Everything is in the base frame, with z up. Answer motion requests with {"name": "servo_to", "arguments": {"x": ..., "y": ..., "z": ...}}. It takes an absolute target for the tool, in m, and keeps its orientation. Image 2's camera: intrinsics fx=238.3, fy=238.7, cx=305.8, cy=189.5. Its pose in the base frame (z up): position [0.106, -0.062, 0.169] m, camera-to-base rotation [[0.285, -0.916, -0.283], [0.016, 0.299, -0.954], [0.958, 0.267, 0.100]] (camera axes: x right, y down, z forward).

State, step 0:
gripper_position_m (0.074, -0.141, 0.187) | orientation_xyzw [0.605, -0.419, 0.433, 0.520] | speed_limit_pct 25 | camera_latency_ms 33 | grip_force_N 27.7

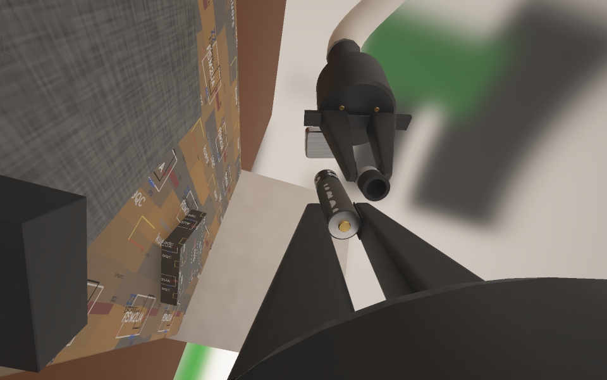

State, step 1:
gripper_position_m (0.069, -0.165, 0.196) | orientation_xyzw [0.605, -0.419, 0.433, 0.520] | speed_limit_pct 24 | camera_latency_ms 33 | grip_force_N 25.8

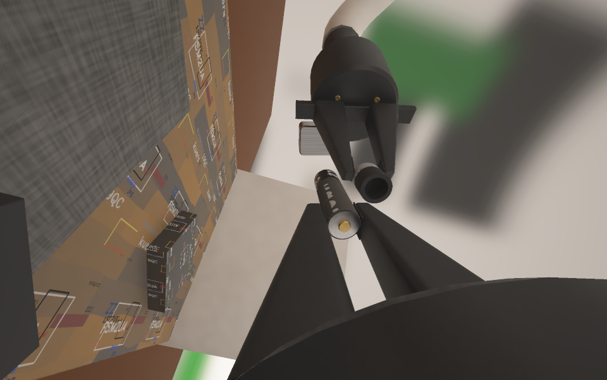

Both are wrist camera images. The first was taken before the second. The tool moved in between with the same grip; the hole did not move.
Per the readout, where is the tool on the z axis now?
0.196 m
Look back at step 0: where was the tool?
(0.074, -0.141, 0.187)
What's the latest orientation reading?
[0.605, -0.419, 0.433, 0.520]
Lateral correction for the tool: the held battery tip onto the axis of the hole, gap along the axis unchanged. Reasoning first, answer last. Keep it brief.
Now at (0.069, -0.165, 0.196)
Move by (0.002, -0.003, 0.034)
x: 0.069 + 0.002 = 0.071
y: -0.165 - 0.003 = -0.168
z: 0.196 + 0.034 = 0.230
Answer: {"name": "servo_to", "arguments": {"x": 0.071, "y": -0.168, "z": 0.230}}
